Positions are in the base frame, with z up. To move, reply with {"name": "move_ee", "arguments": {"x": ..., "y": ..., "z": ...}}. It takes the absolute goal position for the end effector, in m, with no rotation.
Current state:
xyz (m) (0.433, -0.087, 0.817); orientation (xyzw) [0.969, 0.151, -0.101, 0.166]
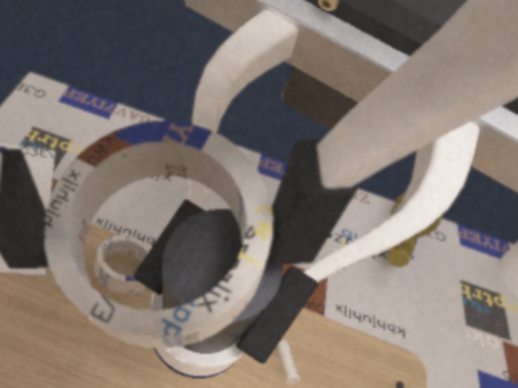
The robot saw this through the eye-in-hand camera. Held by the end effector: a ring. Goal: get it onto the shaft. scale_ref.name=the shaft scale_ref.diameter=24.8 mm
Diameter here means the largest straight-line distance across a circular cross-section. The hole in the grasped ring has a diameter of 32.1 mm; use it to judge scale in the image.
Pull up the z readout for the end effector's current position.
0.817 m
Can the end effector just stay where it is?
{"name": "move_ee", "arguments": {"x": 0.433, "y": -0.087, "z": 0.817}}
